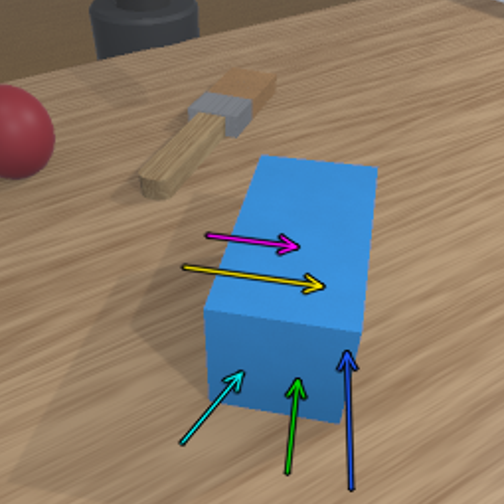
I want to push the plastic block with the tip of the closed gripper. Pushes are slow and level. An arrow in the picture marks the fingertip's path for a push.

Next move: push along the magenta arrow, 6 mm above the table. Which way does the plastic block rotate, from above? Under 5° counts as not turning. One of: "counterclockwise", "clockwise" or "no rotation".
clockwise
